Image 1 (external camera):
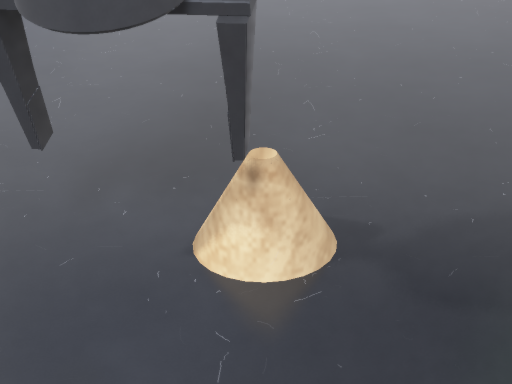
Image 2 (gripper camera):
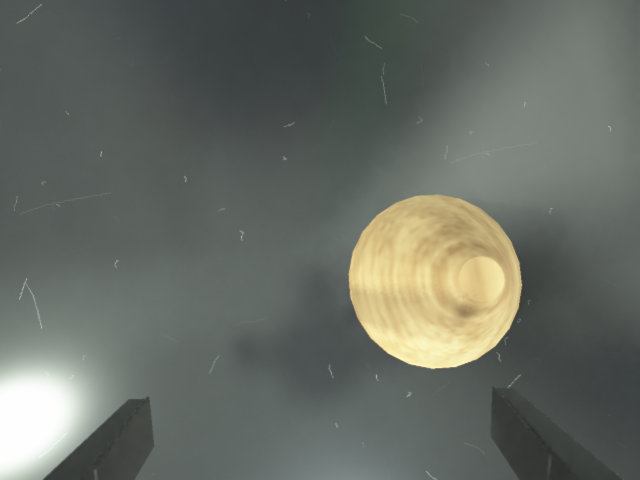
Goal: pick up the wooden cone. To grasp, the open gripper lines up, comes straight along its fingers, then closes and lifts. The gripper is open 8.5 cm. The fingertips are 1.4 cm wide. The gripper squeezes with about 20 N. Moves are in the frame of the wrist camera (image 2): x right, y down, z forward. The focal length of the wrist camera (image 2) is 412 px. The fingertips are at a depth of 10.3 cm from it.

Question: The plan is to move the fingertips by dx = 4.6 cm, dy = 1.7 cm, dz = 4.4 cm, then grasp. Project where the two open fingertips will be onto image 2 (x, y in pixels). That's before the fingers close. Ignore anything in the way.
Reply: (331, 414) and (568, 407)

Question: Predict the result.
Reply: The fingers miss it, and close on air.
